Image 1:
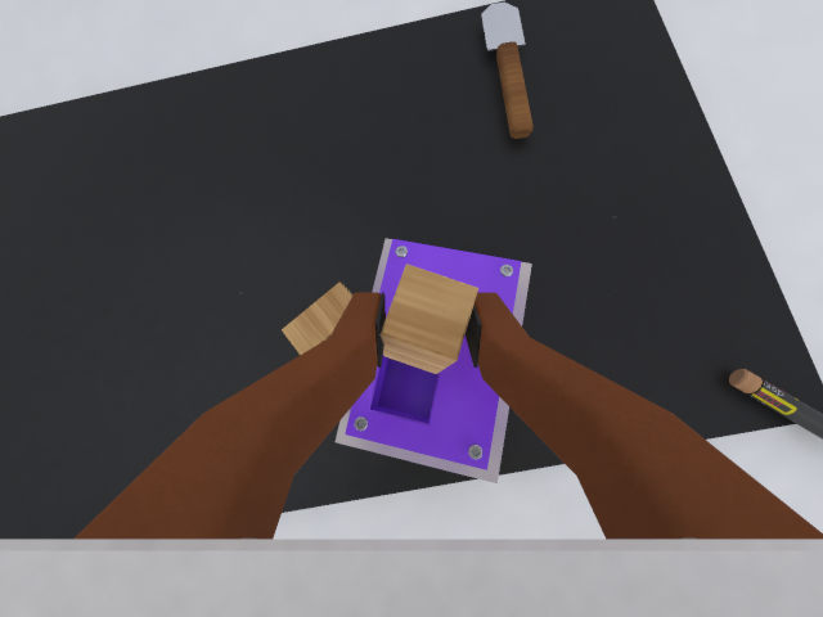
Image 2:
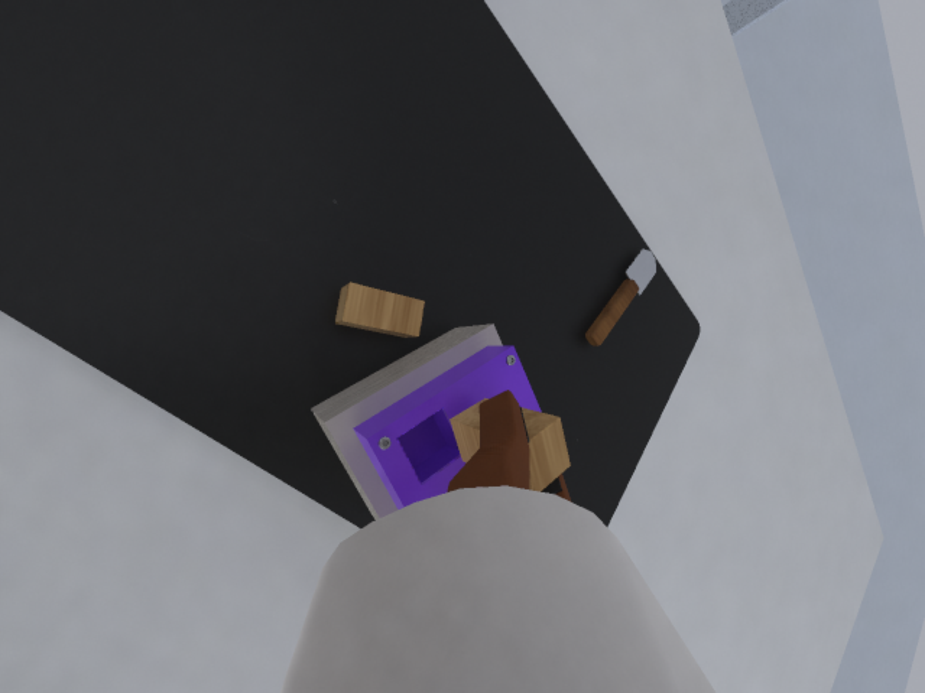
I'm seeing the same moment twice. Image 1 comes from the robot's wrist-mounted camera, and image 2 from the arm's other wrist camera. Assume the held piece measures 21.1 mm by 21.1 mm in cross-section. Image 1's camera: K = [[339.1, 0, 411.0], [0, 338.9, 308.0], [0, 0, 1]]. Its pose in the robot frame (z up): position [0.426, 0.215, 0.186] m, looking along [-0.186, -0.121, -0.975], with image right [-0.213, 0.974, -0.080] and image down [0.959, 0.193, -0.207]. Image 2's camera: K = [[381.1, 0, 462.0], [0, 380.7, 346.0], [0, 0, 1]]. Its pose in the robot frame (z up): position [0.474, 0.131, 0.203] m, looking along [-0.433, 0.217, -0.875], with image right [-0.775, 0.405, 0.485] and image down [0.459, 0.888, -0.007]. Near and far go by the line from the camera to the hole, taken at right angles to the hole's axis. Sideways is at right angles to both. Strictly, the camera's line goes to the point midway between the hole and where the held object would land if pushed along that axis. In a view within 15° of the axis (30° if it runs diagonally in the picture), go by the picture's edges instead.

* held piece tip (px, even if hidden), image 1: (418, 339)
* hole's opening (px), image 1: (405, 386)
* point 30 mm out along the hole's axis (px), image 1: (396, 387)
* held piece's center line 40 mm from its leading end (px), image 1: (429, 313)
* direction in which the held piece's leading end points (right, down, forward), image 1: [-0.06, 0.27, 0.96]
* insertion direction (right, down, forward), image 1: [0.08, 0.21, 0.97]
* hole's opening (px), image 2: (432, 445)
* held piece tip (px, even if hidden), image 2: (473, 428)
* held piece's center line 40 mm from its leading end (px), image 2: (540, 453)
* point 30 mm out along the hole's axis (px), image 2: (465, 463)
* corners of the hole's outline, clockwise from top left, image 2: (398, 438), (442, 408), (463, 452), (422, 483)
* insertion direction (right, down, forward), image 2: [-0.48, 0.01, 0.87]
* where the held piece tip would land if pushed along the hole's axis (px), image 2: (466, 426)
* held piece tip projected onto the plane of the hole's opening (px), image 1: (419, 341)

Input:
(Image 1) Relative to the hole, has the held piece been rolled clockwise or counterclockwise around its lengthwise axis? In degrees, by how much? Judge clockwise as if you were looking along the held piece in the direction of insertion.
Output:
clockwise, 6 degrees

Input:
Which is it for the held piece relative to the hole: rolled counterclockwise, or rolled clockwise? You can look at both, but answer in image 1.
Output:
clockwise

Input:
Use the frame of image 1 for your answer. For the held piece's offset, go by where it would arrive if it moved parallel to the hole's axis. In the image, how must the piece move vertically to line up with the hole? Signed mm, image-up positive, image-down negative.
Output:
-17.9 mm

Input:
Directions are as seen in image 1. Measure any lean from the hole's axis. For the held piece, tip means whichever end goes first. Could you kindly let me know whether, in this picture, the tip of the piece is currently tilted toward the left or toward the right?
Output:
The tip is tilted toward the left.

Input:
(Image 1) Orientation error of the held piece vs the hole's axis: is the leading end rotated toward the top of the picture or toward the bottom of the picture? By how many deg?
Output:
down, 4 degrees

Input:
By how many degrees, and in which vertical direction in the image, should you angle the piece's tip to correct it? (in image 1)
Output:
4° up

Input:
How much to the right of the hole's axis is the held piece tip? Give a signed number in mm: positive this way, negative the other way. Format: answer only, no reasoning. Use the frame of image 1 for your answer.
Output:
5.8

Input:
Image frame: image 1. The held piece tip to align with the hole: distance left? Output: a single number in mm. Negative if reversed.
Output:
5.8

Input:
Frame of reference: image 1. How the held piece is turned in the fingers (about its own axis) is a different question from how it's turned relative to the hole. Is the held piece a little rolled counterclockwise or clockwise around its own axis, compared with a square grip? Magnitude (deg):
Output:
clockwise, 19 degrees
